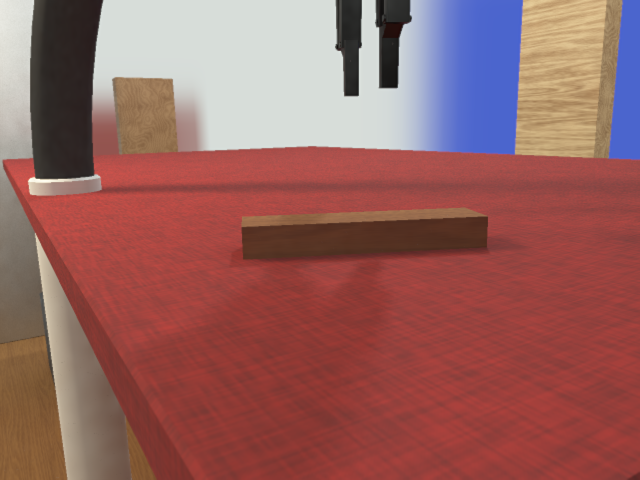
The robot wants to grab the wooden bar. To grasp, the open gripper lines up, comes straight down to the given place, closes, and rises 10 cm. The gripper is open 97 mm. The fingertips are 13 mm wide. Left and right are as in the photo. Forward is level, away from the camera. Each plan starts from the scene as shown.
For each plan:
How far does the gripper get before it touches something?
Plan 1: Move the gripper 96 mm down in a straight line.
All the way
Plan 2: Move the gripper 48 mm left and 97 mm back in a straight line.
All the way
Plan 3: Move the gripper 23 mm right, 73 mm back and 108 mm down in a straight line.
About 107 mm
